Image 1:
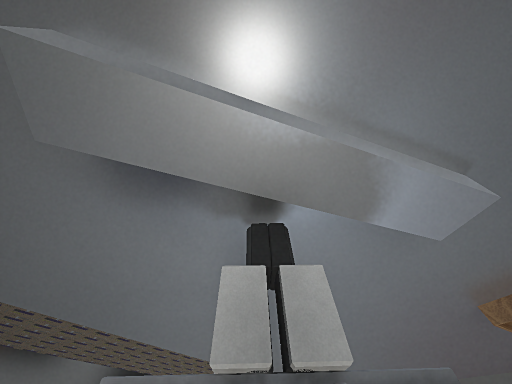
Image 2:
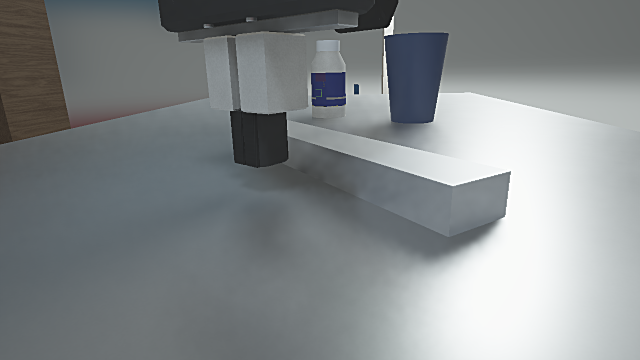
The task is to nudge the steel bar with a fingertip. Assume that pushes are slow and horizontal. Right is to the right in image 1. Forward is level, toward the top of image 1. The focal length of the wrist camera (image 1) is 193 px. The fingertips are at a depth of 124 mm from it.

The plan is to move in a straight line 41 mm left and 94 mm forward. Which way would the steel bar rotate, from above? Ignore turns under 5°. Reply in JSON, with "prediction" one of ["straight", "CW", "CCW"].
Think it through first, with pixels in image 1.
The push goes from (266, 235) to (157, 58).
In image 1, it goes mostly up.
The center of mass is at (294, 161). Projected to the push's height, it's at (296, 166).
The push's line passes left of the center of mass.
Pushing up, left of the center of mass, turns it clockwise.
Answer: {"prediction": "CW"}

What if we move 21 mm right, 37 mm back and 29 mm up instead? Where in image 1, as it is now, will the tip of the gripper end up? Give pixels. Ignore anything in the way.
(301, 308)

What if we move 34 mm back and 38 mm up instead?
(269, 323)
